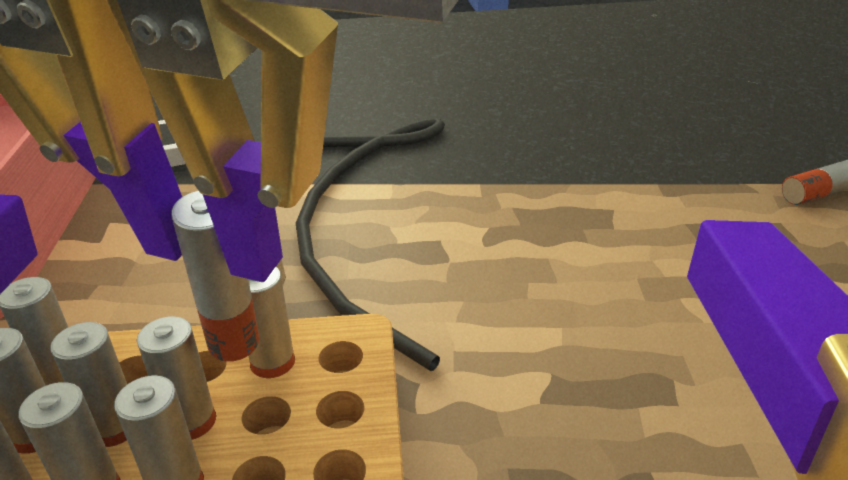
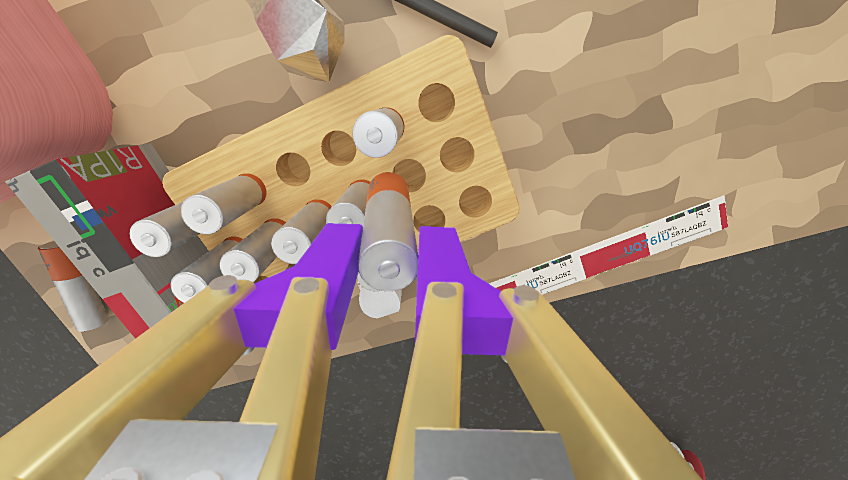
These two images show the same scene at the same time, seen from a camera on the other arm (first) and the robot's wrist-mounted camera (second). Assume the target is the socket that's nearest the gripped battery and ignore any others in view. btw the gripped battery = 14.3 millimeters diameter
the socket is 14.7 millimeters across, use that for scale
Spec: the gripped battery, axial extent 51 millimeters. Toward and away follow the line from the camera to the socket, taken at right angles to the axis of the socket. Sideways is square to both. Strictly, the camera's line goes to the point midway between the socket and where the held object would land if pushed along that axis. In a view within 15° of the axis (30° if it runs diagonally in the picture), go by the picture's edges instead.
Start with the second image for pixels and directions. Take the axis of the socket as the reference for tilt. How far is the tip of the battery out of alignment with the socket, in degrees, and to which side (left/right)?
5.5 degrees, left
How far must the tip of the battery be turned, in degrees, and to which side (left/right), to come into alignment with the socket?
5.5 degrees, right
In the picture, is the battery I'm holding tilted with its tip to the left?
Yes
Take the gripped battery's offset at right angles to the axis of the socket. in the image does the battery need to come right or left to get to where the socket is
right
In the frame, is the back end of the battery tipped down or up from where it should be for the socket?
down
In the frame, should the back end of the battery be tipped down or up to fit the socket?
up
